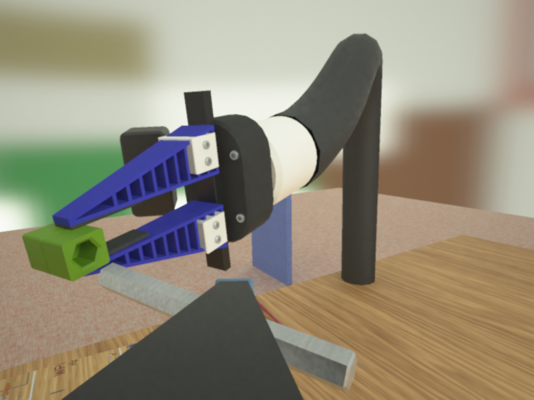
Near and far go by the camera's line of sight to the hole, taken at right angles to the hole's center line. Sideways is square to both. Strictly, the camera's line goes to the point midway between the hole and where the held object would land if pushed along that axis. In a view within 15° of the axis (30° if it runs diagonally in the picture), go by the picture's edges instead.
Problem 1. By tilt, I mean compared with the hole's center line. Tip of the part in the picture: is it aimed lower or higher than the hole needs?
higher

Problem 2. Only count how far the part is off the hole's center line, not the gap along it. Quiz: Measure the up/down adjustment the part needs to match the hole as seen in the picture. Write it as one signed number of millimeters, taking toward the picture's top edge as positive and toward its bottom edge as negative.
+4.8 mm

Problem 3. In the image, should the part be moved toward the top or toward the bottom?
Top
